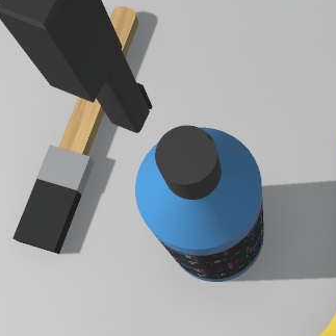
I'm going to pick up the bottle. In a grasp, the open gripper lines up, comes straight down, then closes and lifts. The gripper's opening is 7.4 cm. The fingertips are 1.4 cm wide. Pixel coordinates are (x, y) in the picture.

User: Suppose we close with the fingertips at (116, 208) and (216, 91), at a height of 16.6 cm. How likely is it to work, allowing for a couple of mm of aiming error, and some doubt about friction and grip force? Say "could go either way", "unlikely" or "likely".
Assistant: could go either way
